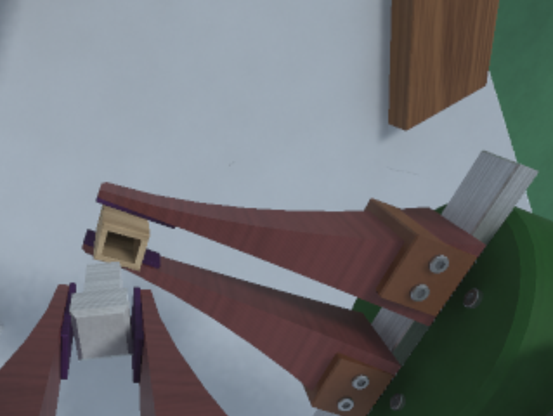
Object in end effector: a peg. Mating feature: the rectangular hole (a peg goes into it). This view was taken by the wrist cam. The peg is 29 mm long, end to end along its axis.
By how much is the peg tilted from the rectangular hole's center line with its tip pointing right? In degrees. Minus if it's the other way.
-0.5
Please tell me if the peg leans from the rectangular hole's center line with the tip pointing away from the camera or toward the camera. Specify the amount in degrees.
away, 1.3 degrees
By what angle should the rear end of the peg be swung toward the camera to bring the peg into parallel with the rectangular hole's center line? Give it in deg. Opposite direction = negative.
-1.3
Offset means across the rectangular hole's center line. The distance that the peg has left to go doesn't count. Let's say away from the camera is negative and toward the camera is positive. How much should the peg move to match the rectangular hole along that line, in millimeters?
+2 mm
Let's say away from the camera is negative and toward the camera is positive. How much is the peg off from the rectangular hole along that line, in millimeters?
-2 mm
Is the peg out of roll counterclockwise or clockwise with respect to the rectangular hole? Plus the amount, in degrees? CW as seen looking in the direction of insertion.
counterclockwise, 21.7 degrees
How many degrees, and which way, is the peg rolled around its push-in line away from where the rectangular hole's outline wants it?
21.7° counterclockwise.
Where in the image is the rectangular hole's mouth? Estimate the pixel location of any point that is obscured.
[121, 247]
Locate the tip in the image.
[104, 274]
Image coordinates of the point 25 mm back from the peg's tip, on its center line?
[102, 325]
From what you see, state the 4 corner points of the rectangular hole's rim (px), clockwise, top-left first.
[107, 230], [141, 239], [134, 263], [101, 255]
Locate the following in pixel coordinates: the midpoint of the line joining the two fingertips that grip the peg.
[104, 304]
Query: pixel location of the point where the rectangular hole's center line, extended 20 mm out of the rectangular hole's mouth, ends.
[121, 281]
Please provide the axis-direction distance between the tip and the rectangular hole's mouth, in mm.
12 mm
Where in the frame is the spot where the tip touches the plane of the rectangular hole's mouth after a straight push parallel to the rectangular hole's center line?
[105, 254]
